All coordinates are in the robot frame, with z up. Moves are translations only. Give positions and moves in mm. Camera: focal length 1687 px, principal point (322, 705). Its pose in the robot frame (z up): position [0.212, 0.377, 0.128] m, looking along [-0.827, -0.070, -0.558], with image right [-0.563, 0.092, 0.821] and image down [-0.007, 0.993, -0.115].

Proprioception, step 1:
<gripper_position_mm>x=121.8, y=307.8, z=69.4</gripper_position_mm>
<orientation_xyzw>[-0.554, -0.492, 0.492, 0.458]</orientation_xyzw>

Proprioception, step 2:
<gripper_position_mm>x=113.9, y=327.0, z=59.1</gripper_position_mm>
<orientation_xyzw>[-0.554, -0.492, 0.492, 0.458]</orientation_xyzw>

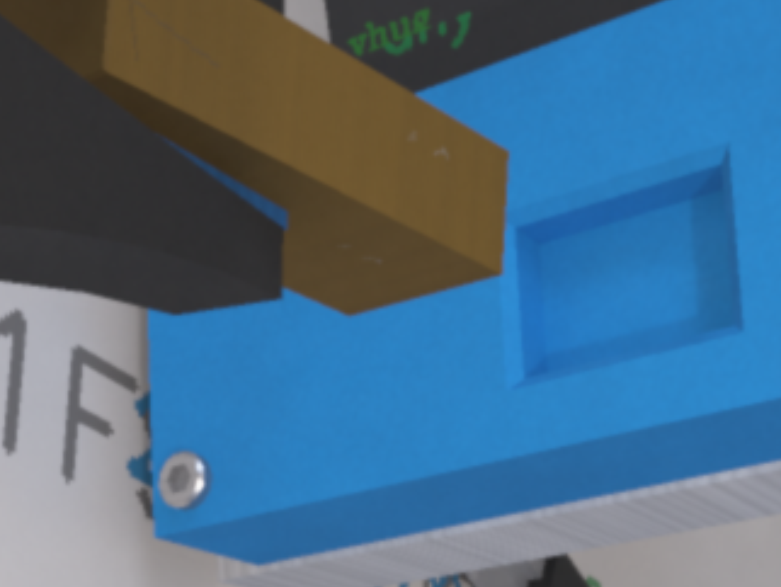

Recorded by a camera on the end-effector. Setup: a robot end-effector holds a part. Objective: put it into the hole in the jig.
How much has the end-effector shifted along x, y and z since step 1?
x=-7.9, y=19.2, z=-10.3
